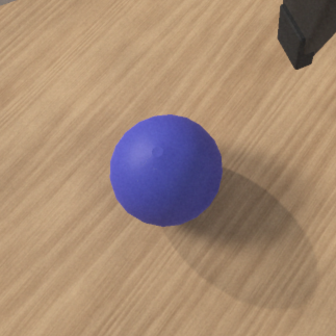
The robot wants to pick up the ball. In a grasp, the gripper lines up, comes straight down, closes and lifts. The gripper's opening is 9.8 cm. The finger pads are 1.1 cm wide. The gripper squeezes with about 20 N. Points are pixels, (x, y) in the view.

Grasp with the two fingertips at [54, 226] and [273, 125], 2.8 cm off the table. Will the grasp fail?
No
